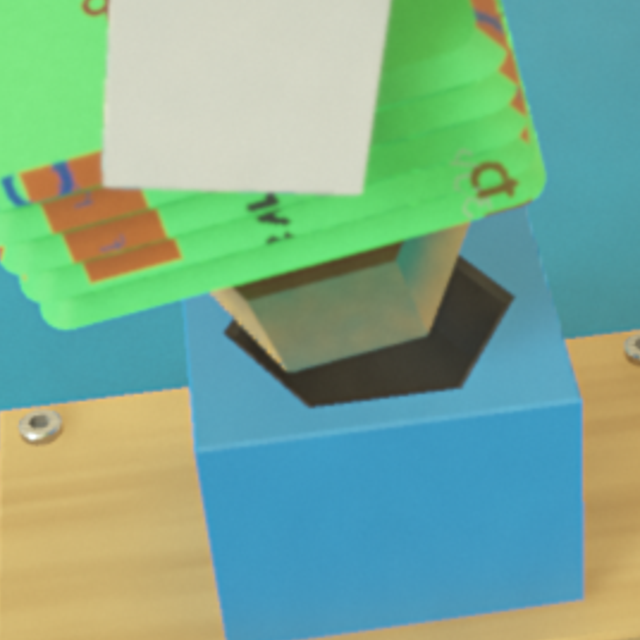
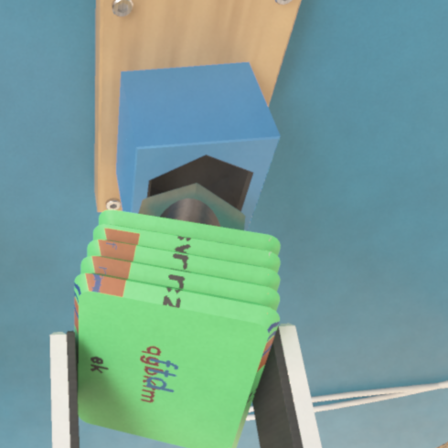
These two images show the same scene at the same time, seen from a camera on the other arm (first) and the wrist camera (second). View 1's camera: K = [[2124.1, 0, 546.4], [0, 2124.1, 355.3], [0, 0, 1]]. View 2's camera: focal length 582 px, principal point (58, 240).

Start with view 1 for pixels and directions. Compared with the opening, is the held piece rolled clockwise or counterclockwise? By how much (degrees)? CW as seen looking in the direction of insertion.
0°
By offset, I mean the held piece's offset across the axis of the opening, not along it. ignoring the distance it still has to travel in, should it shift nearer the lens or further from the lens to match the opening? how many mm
further from the lens, 5.0 mm
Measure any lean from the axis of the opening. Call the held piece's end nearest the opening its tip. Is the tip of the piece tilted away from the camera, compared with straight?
Yes
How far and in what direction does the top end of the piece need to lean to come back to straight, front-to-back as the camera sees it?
20° away from the camera
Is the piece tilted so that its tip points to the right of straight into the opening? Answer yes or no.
yes
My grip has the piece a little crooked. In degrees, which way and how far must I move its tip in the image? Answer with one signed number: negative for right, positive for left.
11°
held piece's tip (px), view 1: (341, 254)
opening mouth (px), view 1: (370, 314)
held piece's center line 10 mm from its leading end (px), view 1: (316, 205)
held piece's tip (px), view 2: (189, 226)
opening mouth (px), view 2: (196, 196)
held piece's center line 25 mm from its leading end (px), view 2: (177, 293)
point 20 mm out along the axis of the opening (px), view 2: (212, 254)
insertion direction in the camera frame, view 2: [-0.06, -0.80, 0.60]
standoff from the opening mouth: 12.6 mm
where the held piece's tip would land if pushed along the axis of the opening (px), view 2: (180, 191)
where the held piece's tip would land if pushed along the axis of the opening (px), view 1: (349, 345)
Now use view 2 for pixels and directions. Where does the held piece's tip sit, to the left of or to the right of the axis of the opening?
left
